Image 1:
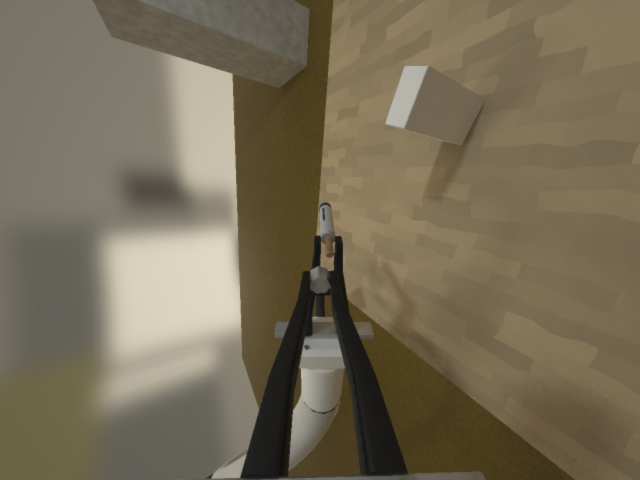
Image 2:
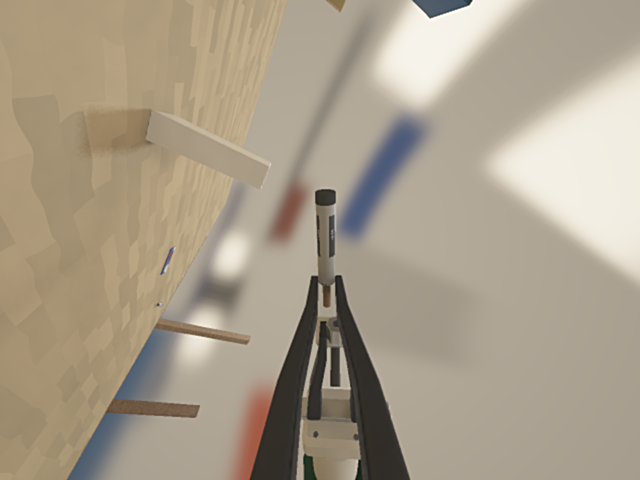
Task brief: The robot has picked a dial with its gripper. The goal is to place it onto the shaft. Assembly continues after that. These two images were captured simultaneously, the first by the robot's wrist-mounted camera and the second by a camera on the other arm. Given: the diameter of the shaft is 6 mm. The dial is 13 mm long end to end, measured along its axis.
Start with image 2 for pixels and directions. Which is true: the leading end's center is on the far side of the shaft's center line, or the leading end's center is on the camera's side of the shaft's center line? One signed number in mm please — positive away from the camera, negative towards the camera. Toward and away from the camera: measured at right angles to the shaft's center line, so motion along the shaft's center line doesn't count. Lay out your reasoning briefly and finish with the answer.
Leading end at [337, 323], shaft at [326, 305]
Gap along the axis ≈ 1.2 mm
Pushed straight on, it lands at [337, 322]
Its miss has a component of 16.3 px towards the camera
Scale that way ≈ 1.01 px/mm
Offset = 16.3 / 1.01 = 16.1 mm
Answer: -16.1
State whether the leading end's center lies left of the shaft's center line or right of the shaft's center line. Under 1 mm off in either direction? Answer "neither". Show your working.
Leading end at [337, 323], shaft at [326, 305]
Gap along the axis ≈ 1.2 mm
Pushed straight on, it lands at [337, 322]
Its miss has a component of 10.0 px right
Scale that way ≈ 1.37 px/mm
Offset = 10.0 / 1.37 = 7.3 mm
Answer: right
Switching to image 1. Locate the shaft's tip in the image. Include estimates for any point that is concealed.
[329, 255]
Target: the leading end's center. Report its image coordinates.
[319, 273]
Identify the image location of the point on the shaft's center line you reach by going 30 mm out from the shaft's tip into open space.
[332, 284]
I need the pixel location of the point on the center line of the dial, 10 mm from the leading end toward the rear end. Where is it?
[319, 283]
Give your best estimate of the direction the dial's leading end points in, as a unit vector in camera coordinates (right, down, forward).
[-0.01, -0.52, 0.86]
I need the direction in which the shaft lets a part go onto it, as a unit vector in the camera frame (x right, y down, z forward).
[-0.01, -0.52, 0.86]
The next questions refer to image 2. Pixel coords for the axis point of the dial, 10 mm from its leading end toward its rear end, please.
[336, 333]
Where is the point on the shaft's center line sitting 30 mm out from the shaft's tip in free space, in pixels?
[327, 333]
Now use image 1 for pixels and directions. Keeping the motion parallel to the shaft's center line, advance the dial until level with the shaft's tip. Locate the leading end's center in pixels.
[319, 272]
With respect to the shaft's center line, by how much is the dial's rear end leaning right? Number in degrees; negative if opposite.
0
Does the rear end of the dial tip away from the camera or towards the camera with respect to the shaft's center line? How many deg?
0 deg
